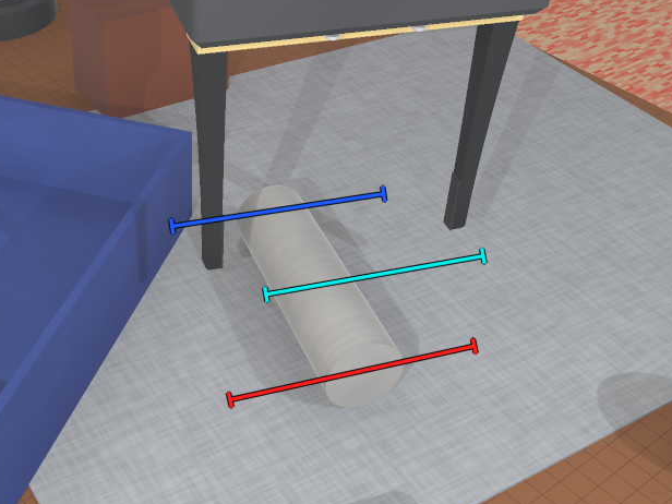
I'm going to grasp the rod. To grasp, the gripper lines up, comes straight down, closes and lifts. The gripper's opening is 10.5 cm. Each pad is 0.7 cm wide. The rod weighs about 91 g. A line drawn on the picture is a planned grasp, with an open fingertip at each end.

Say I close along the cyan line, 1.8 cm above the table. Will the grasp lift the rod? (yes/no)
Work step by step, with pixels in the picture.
Open fingertips: (266, 294) and (483, 256)
Way in: clear.
The fingers overlap it by 1.6 cm from their tips.
Width at the pads: 3.2 cm
Once gripped, the pads press on it head-on.
Weight: about 91 g
Center of mass: (312, 288), 0.1 cm horizontally from the middle of where it's gripped
The pads can hold that.
Answer: yes
